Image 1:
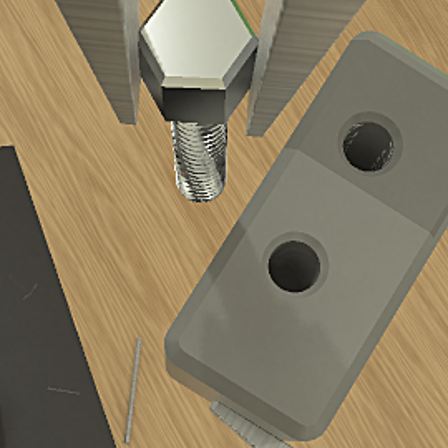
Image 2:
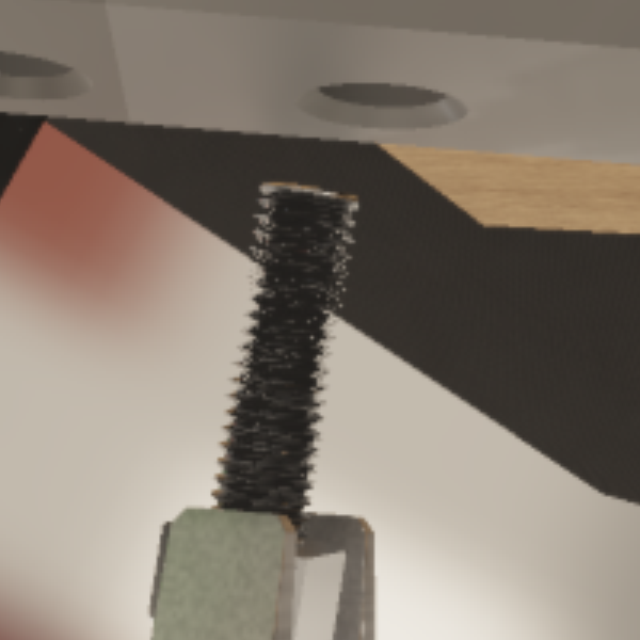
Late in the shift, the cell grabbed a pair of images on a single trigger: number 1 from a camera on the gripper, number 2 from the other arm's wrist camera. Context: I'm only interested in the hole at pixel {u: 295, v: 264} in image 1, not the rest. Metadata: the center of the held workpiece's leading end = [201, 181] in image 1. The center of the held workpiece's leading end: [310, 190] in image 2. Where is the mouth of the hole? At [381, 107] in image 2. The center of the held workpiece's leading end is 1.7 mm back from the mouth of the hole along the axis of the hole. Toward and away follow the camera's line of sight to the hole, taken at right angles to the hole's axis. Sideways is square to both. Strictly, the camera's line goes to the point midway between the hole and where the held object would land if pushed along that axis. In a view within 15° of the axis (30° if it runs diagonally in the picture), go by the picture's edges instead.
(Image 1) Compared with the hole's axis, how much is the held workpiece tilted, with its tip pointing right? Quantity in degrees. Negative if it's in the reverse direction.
6
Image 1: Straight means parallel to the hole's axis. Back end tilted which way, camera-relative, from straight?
Away from the camera.
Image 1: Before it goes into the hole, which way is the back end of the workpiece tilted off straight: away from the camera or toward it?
The back end is tilted 6° away from the camera.
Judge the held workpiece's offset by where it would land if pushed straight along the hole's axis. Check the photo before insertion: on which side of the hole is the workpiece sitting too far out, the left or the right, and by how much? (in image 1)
The left, 18.9 mm
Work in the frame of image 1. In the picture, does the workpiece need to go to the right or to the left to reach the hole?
It needs to go to the right.
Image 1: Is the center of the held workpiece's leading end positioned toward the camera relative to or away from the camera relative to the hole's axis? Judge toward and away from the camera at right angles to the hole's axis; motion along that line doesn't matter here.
Away
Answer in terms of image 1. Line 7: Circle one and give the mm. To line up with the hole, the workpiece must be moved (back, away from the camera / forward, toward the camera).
Forward, toward the camera, 6.7 mm
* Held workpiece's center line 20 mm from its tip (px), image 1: [198, 109]
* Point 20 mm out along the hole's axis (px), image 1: [321, 230]
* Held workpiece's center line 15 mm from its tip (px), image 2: [279, 382]
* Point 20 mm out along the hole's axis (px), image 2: [361, 420]
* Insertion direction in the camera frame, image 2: [0.07, -0.99, 0.13]
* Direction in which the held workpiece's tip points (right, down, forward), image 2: [0.16, -0.99, 0.01]
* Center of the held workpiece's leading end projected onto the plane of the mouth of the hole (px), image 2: [311, 169]
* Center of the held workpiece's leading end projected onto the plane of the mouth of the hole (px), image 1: [200, 184]
